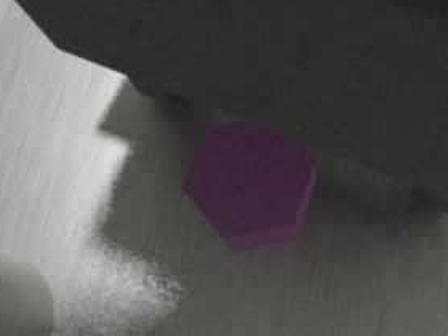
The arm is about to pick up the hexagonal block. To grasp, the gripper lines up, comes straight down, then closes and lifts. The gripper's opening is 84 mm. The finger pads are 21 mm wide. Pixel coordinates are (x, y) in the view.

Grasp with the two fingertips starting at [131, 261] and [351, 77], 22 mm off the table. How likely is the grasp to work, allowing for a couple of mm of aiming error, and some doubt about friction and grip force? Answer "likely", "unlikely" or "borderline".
borderline
